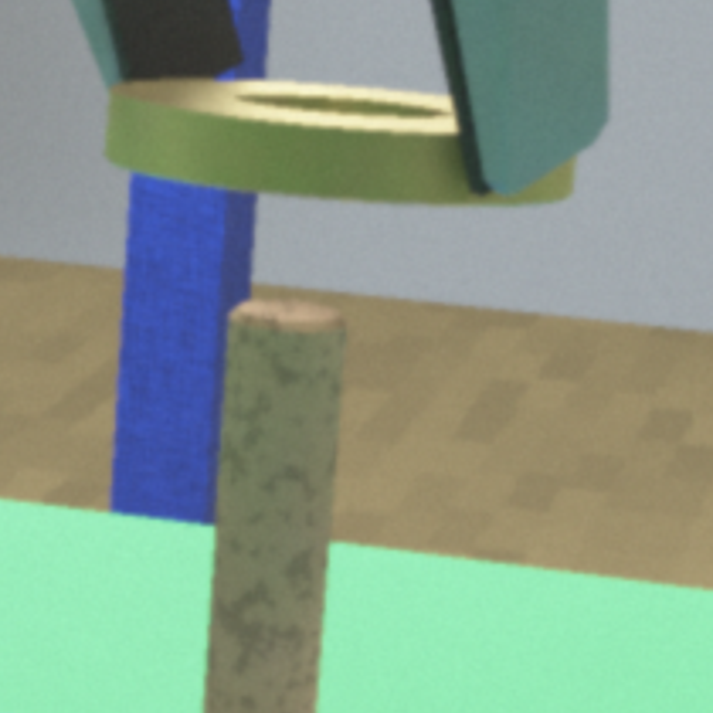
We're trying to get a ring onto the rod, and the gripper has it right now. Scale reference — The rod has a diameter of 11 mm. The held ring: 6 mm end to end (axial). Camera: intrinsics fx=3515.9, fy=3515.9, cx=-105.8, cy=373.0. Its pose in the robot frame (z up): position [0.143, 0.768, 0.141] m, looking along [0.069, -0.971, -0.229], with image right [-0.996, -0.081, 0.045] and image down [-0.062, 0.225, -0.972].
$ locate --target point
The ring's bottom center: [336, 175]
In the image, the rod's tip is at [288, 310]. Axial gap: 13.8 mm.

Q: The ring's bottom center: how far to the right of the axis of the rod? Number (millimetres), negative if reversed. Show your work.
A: Bottom at [336, 175], rod at [288, 310]
Gap along the axis ≈ 13.8 mm
Pushed straight on, it lands at [325, 322]
Its miss has a component of 37.7 px to the right
Scale that way ≈ 10.85 px/mm
Offset = 37.7 / 10.85 = 3.5 mm
So: 3.5

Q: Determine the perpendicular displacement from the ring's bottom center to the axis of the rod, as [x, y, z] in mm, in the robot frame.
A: [3.3, -4.4, 0.0]

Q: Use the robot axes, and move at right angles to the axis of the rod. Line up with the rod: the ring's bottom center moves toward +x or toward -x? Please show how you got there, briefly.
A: Move to the right ≈ -3.5 mm, along [-1.00, 0.05, 0.00]
Move away from the viewer ≈ 4.3 mm, along [-0.05, -1.00, 0.00]
x: -3.5 × -1.0 + 4.3 × -0.05 = 3.3 mm
So: +x

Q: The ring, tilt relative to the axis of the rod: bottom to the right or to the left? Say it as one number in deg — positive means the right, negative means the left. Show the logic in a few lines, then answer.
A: Bottom at [336, 175]
10 mm back along its center line: [346, 66]
If it were straight, that would be at [344, 66]
The difference has a component of 1.5 px to the right
At about 11.11 px/mm, that's 1.5 / 11.11 = 0.1 mm
Its upper end leans asin(0.1 / 10) = 1° that way, so its bottom points to the left
So: -1

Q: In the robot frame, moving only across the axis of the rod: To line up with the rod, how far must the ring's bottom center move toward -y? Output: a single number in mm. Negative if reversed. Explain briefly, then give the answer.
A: Move to the right ≈ -3.5 mm, along [-1.00, 0.05, 0.00]
Move away from the viewer ≈ 4.3 mm, along [-0.05, -1.00, 0.00]
y: -3.5 × 0.05 + 4.3 × -1.0 = -4.5 mm
So: 4.5

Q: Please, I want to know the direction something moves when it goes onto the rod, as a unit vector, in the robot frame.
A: [0.00, 0.00, -1.00]

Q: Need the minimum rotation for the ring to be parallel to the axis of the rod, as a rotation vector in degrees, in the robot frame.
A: [-4, 1, 0]

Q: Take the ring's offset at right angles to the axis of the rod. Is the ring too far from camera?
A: No

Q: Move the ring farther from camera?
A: Yes

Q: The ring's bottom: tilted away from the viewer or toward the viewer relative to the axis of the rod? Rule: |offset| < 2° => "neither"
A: toward

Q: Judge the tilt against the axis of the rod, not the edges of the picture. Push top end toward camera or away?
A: toward
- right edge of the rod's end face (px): [339, 314]
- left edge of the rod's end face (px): [238, 307]
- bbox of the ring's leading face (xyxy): [106, 146, 572, 207]
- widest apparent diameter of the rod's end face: 100 px
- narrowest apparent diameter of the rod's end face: 21 px
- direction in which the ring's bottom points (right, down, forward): [-0.07, 0.98, 0.17]
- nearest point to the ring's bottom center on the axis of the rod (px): [299, 165]
